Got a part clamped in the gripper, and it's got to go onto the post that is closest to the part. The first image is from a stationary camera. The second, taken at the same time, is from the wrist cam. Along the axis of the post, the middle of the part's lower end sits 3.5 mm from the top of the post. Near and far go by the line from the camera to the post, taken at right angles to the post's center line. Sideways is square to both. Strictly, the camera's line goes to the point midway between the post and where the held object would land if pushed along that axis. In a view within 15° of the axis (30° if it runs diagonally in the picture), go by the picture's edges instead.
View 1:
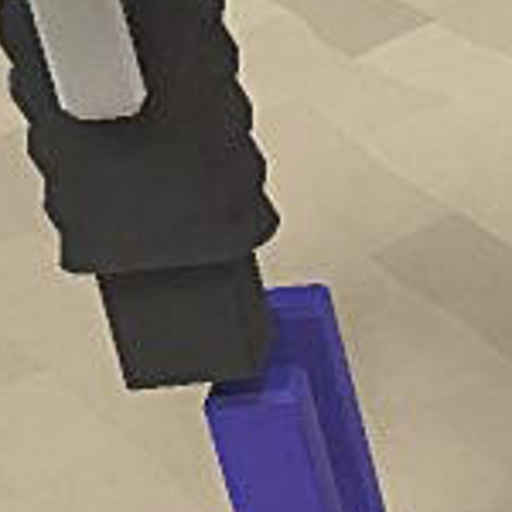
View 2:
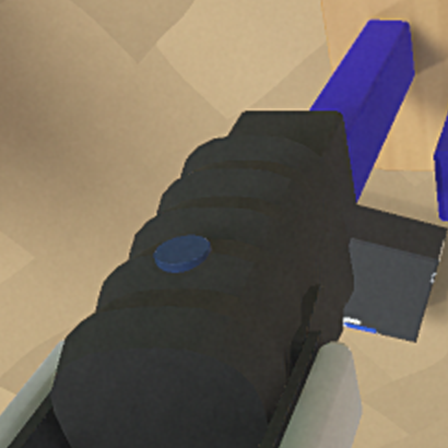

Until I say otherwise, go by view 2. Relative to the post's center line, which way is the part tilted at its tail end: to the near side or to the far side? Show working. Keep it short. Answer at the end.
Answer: Leading end at (302, 165)
30 mm back along its center line: (244, 303)
If it were straight, that would be at (218, 305)
The difference has a component of 11.0 px to the near side
At about 6.83 px/mm, that's 11.0 / 6.83 = 1.6 mm
Its tail end leans asin(1.6 / 30) = 3° that way, so its leading end points to the far side
Answer: near side

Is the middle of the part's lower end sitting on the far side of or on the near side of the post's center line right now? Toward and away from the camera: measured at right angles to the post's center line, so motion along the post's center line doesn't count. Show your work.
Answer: View 2: leading end at (302, 165), post at (315, 188)
View 1: leading end at (202, 362), post at (252, 381)
Let g be the gap along the axis, d the offset away from view 2's camera, and s the offset to the right in view 2
s ≈ -3.0 mm
In view 2 it looks -1.9 mm out along the axis: 0.59 g + 0.81 d + 0.02 s = -1.9
In view 1 it looks 3.9 mm out along the axis: 0.87 g - 0.37 d + 0.32 s = 3.9
Solving: g = 3.5 mm, d = -4.8 mm
Answer: near side
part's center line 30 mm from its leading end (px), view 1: (145, 146)
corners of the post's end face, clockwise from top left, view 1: (217, 372), (295, 364), (287, 389), (209, 397)
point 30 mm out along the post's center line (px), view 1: (195, 175)
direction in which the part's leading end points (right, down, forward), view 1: [0.12, 0.86, 0.49]
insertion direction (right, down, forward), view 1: [0.11, 0.82, 0.57]
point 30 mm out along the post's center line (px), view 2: (241, 323)
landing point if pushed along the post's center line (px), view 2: (309, 153)
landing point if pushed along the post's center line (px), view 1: (208, 385)
